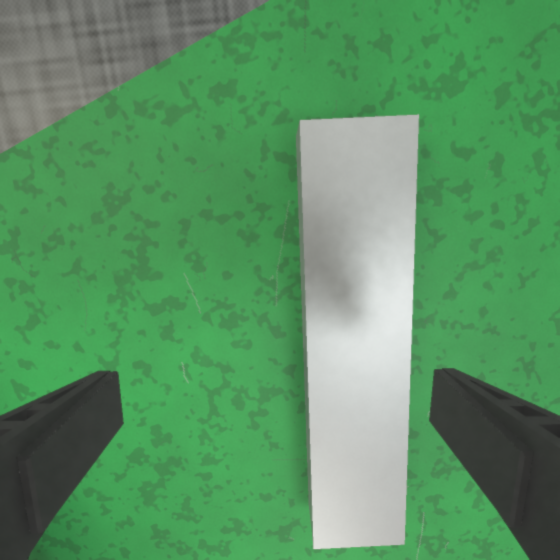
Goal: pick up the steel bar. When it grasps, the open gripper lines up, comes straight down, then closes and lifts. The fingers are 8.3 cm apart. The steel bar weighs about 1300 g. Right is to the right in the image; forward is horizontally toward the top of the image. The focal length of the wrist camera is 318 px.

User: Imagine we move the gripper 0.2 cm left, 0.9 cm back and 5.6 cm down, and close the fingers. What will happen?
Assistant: A finger hits the steel bar on the way in.

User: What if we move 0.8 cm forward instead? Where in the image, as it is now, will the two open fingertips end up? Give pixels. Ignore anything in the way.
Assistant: (119, 370) and (433, 367)

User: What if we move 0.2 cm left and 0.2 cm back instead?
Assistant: (116, 403) and (423, 400)

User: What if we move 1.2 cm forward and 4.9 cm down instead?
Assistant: (175, 304) and (377, 303)

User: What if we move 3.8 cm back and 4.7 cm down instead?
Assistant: (181, 417) and (371, 415)

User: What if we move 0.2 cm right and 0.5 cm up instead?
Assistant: (117, 409) and (446, 406)

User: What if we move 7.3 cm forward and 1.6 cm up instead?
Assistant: (38, 67) and (511, 68)

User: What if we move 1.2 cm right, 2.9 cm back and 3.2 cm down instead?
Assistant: (199, 420) and (414, 418)
